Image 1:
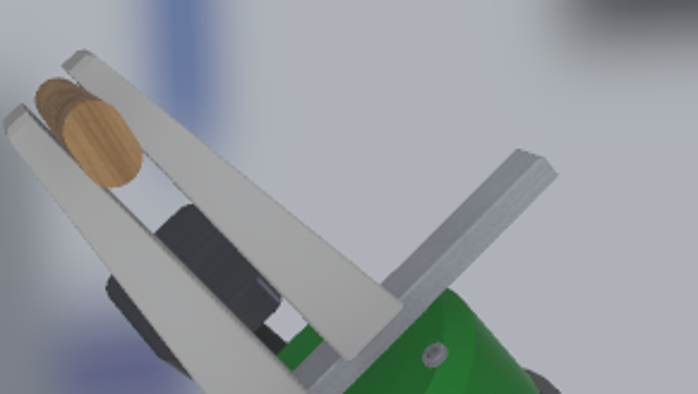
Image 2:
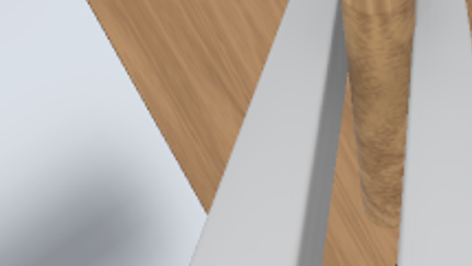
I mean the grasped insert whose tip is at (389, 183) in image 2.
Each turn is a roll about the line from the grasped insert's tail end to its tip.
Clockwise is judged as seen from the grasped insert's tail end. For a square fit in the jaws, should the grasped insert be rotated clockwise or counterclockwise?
Clockwise
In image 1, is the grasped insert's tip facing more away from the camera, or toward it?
Toward
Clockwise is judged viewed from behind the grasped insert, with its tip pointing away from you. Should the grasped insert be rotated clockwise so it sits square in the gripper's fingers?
Yes
